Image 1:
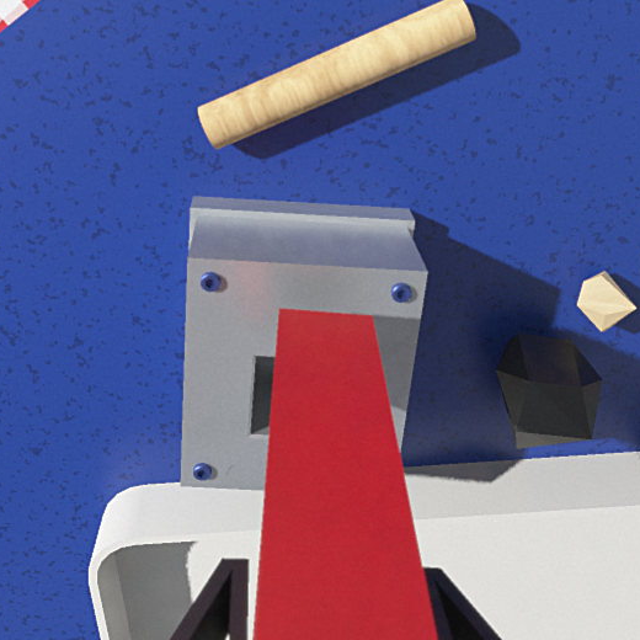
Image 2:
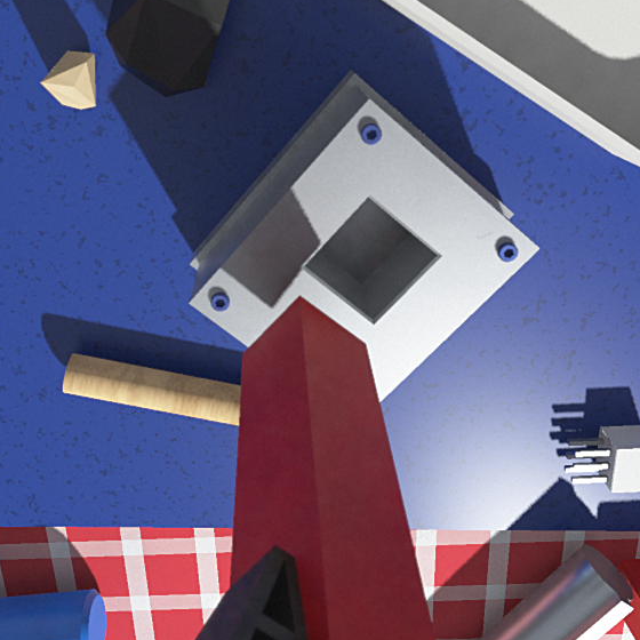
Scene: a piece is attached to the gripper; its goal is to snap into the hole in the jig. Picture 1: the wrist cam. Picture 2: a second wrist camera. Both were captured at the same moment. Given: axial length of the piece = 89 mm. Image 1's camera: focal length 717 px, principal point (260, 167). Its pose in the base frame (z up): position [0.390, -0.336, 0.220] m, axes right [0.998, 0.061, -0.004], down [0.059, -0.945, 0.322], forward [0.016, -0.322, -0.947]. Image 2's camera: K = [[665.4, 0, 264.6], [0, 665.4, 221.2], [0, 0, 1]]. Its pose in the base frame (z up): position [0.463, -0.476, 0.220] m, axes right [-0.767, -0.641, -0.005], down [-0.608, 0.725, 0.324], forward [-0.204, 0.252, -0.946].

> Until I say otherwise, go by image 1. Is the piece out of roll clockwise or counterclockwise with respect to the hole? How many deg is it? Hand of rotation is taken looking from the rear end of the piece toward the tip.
0°
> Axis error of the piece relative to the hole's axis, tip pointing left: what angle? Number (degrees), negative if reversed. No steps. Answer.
-3
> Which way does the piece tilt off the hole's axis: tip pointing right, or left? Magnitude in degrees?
right, 3°
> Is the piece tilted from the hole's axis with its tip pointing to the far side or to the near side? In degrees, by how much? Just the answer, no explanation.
far side, 4°
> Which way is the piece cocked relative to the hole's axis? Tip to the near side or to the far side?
far side
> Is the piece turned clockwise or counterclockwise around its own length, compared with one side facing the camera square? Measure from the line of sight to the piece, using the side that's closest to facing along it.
clockwise
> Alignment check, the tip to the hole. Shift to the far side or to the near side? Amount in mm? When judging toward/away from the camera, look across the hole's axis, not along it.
far side, 21.6 mm
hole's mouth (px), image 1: (299, 400)
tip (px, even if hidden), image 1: (321, 350)
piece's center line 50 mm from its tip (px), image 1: (329, 516)
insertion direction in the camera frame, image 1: [0.00, -0.32, 0.95]
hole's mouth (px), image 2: (371, 261)
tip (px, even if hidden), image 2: (304, 345)
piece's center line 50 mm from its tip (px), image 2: (319, 525)
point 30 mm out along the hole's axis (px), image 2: (393, 319)
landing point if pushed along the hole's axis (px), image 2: (301, 319)
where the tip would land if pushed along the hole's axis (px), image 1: (317, 320)
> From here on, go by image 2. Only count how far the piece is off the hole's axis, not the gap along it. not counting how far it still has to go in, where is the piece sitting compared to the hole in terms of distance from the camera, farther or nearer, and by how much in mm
farther, 11.3 mm
